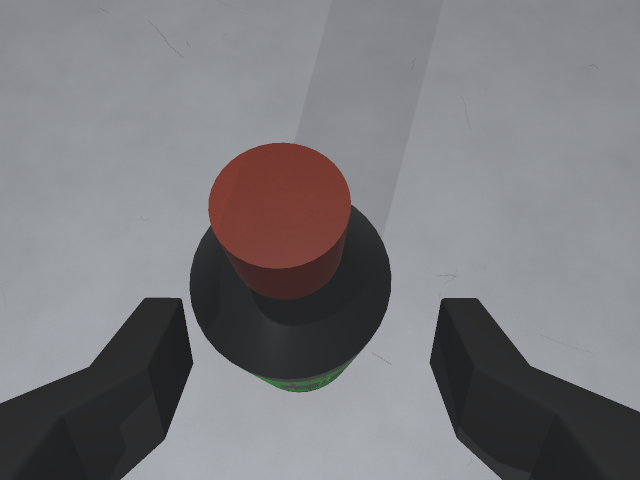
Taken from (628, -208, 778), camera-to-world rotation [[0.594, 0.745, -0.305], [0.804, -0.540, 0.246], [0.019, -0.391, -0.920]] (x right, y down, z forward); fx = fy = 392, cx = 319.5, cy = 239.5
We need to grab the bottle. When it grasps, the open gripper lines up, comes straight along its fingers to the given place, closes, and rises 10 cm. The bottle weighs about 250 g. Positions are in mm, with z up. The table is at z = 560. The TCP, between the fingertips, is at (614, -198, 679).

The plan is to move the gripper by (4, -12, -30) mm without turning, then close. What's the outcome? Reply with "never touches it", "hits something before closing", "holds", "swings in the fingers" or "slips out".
slips out
